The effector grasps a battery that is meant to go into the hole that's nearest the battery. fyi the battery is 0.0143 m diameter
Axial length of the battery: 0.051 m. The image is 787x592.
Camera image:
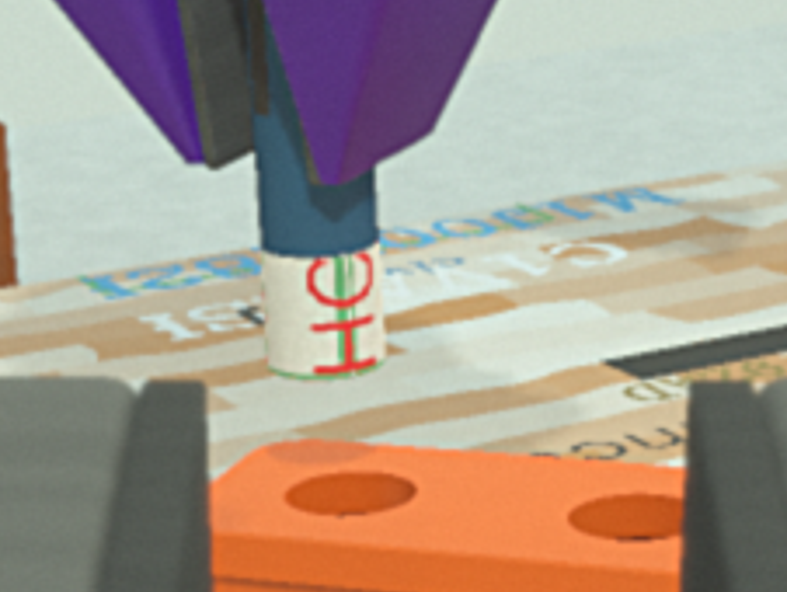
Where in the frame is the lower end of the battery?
[326, 365]

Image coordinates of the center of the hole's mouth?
[350, 493]

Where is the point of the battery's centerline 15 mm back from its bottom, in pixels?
[319, 244]

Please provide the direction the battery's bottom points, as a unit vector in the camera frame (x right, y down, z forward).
[0.05, 0.97, 0.23]

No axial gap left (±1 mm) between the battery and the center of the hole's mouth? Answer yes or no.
No

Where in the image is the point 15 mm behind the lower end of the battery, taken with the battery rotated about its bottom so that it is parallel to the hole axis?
[319, 244]

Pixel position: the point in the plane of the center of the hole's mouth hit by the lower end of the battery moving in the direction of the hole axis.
[333, 503]

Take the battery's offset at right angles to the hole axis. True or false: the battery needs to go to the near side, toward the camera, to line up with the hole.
False

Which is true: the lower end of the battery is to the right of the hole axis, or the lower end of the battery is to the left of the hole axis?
Left

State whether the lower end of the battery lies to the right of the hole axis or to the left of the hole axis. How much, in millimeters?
2.1 mm left

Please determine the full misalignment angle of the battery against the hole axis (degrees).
0
